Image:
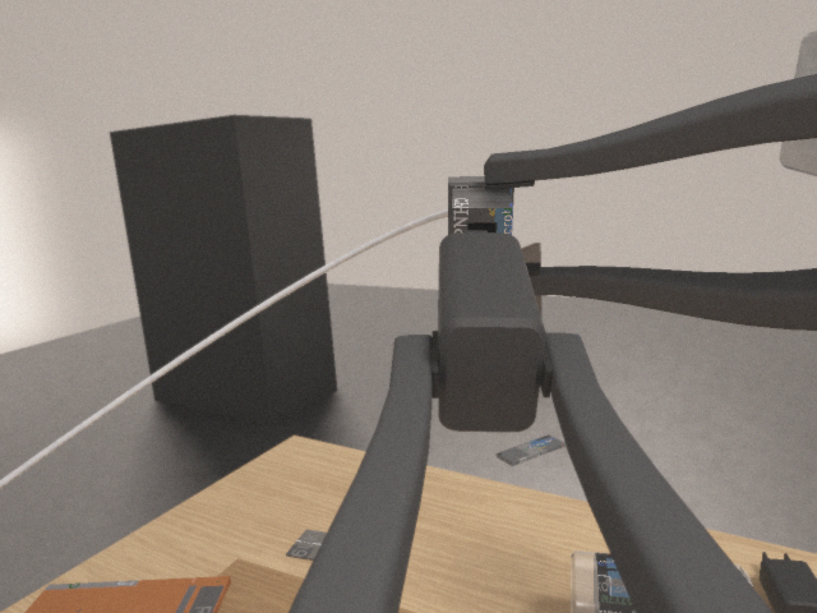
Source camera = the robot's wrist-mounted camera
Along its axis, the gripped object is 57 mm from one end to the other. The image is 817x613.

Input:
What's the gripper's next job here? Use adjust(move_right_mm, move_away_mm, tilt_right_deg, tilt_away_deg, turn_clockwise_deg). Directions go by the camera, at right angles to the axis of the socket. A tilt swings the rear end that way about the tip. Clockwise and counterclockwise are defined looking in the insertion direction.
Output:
adjust(2.1, 2.6, -3, 0, -2)
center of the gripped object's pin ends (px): (473, 254)
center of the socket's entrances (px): (481, 249)
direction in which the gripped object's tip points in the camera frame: [0.04, -0.50, 0.87]
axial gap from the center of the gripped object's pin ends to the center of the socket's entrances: 9 mm
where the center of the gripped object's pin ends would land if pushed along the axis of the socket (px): (473, 241)
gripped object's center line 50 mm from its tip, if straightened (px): (476, 361)
